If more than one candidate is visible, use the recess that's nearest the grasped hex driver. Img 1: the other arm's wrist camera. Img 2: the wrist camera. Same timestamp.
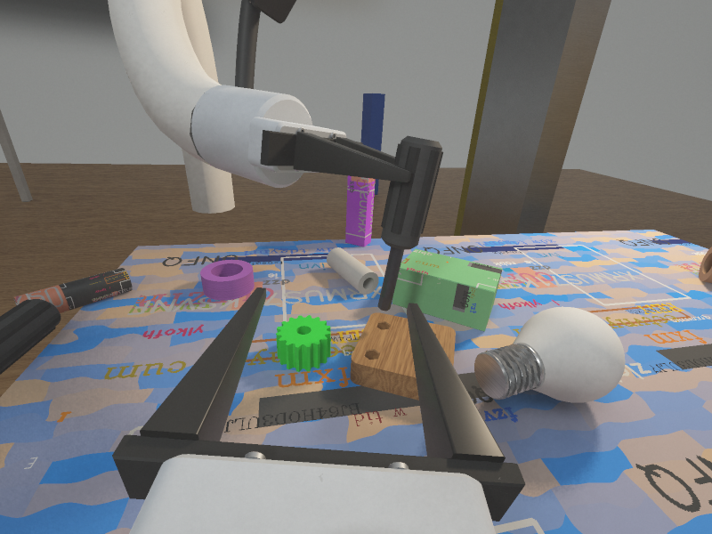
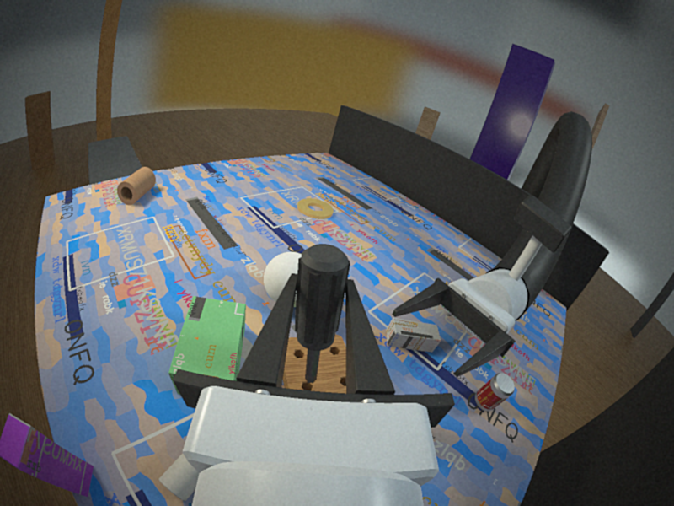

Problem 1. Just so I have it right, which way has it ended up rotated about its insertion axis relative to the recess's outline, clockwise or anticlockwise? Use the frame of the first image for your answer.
Clockwise
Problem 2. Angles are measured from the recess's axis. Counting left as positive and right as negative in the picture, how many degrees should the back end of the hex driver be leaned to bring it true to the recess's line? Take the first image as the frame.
6.8°
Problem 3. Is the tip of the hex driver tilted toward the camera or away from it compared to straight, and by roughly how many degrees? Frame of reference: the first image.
Toward the camera, 4.6°
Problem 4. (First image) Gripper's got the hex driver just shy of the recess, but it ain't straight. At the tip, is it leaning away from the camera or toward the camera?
Toward
